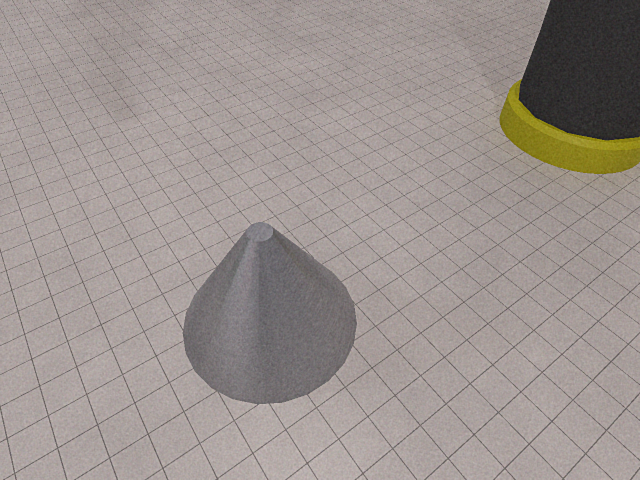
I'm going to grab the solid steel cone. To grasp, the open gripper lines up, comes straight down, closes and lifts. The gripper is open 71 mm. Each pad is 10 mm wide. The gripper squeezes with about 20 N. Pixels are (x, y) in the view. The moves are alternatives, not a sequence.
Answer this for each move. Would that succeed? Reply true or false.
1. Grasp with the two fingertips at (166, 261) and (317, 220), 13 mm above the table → false
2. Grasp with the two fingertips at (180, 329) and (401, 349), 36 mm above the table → false
